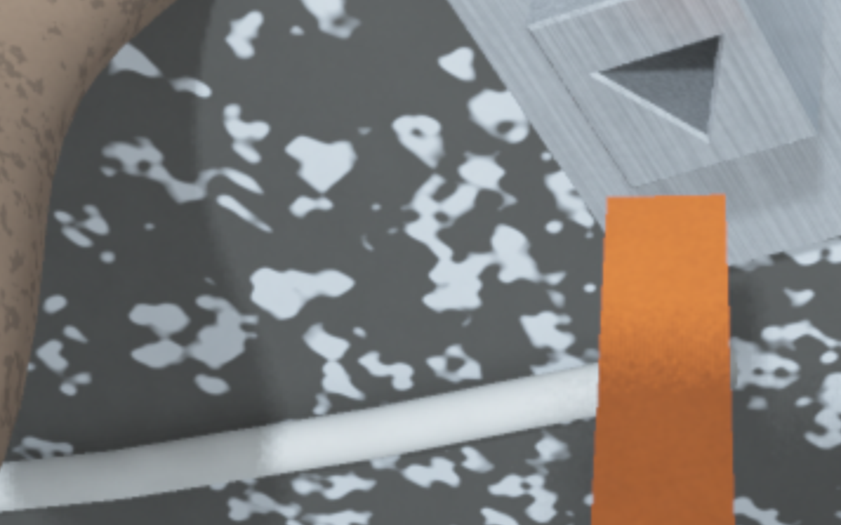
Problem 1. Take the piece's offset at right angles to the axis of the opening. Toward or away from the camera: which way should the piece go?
Toward the camera
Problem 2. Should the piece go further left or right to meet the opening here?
left
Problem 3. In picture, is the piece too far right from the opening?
Yes
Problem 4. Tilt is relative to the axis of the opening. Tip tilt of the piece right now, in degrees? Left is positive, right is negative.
+5°
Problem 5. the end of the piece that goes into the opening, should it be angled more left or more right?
right
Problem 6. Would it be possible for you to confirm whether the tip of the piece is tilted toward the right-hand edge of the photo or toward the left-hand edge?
It is tilted toward the left-hand edge.
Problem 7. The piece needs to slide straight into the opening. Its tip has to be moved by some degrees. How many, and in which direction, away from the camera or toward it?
2 degrees, toward the camera.
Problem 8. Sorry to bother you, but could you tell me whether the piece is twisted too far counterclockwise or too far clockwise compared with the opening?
Clockwise
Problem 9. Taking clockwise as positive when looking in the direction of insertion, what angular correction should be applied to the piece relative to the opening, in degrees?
-24°
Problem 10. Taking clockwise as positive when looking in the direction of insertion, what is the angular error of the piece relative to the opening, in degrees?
24°
